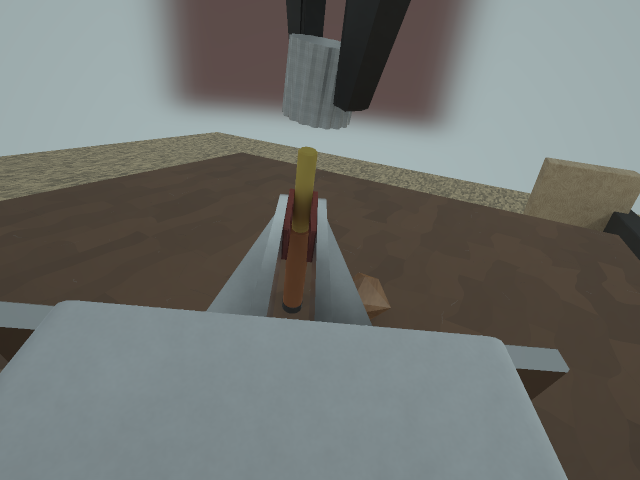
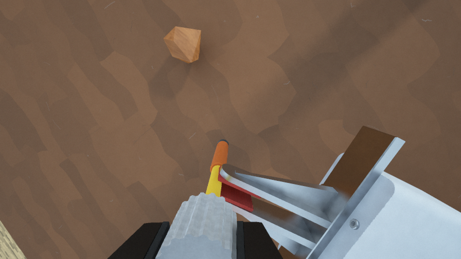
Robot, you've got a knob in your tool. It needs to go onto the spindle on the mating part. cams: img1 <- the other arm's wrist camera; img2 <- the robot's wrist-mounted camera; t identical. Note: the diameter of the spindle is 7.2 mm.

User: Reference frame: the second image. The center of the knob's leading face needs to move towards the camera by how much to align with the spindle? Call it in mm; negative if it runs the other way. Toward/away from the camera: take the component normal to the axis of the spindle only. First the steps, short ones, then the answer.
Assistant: The second image: leading end at (206, 219), spindle at (210, 205)
The first image: leading end at (316, 116), spindle at (308, 150)
Let g be the gap along the axis, d the offset away from the second image's camera, and s the offset to the right in the second image
s ≈ -0.4 mm
In the second image it looks 5.5 mm out along the axis: 0.58 g + 0.81 d = 5.5
In the first image it looks 11.1 mm out along the axis: 0.92 g - 0.1 d - 0.37 s = 11.1
Solving: g = 11.7 mm, d = -1.6 mm
Answer: -1.6

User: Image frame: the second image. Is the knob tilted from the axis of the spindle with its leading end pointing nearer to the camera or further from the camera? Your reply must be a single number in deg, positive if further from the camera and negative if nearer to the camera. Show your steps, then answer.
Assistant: Leading end at (206, 219)
10 mm back along its center line: (202, 239)
If it were straight, that would be at (202, 240)
The difference has a component of 1.4 px nearer to the camera
At about 2.48 px/mm, that's 1.4 / 2.48 = 0.6 mm
Its tail end leans asin(0.6 / 10) = 3° that way, so its leading end points further from the camera
Answer: 3

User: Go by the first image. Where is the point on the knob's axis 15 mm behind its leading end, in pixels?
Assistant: (324, 68)

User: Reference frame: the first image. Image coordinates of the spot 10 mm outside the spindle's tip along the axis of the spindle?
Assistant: (311, 122)

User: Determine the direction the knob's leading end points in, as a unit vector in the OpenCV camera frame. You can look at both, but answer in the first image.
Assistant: [-0.18, 0.78, 0.60]

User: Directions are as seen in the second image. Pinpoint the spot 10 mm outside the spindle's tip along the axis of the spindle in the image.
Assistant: (207, 220)

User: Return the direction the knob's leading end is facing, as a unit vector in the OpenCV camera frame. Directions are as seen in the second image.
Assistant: [0.02, -0.18, 0.98]

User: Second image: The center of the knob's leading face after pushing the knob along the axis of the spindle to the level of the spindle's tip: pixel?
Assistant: (210, 201)

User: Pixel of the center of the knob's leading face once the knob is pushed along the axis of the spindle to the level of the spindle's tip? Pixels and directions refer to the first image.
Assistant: (312, 149)

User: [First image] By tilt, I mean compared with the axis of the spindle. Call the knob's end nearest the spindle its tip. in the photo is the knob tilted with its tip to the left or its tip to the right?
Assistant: left

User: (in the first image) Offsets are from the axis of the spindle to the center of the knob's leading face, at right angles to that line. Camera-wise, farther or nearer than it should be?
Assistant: Farther

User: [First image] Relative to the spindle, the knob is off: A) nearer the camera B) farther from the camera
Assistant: B
